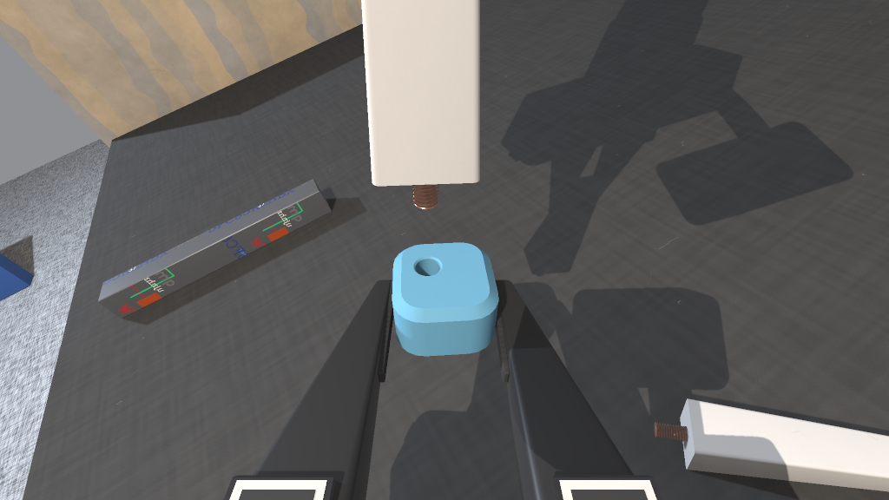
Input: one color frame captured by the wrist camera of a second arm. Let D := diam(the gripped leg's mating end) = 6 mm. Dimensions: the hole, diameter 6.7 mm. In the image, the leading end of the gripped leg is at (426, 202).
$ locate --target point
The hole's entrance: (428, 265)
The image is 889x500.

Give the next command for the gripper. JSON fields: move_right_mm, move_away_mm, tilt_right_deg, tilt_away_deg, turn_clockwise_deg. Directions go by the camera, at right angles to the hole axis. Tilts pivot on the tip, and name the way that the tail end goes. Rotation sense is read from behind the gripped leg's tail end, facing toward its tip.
{"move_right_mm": 0.0, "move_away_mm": 0.1, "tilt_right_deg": 0, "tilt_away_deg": 0, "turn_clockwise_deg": 0}

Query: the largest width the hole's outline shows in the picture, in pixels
25 px

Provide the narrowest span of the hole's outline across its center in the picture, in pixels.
17 px

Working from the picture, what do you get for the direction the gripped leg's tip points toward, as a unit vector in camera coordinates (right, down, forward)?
[0.00, 0.76, 0.65]

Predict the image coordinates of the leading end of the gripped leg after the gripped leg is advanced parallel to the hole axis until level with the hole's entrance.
(428, 266)

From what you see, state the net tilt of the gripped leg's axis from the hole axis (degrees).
0 deg
